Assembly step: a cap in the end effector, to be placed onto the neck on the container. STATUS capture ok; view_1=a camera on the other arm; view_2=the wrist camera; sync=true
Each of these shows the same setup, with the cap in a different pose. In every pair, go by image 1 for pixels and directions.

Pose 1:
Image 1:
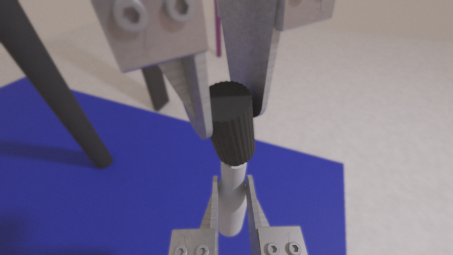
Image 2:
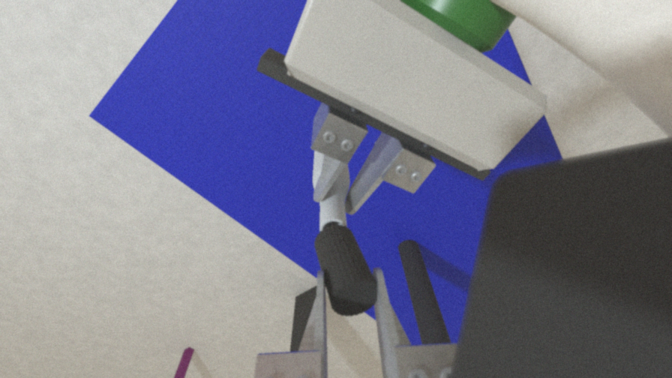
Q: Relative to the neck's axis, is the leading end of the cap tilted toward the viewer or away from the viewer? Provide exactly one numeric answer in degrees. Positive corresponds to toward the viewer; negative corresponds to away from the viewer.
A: -8
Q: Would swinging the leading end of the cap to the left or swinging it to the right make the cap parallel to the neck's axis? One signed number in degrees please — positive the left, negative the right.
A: +9
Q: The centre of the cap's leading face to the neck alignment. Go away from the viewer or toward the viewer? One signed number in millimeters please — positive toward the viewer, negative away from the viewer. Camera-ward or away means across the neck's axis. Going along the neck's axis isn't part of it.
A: 0
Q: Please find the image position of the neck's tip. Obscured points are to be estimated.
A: [234, 157]
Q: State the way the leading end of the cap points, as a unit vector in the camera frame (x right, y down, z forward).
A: [0.15, 0.57, 0.81]

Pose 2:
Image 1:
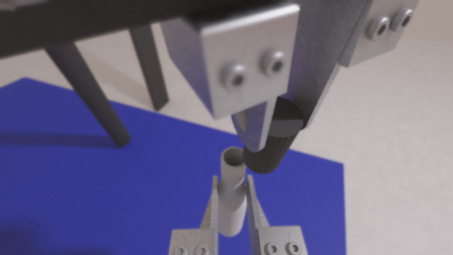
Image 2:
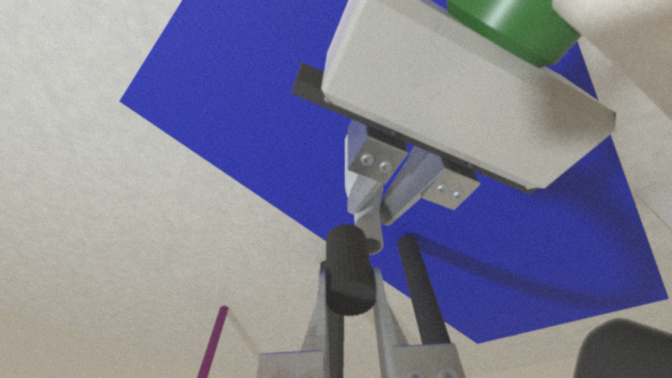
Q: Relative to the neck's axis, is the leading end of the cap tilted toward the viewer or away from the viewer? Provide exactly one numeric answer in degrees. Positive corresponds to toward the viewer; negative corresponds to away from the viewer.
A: -8
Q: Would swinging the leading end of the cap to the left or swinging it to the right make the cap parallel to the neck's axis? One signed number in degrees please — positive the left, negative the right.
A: -3
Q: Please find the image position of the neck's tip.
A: [234, 157]
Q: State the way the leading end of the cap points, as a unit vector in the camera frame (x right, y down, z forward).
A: [-0.03, 0.56, 0.83]
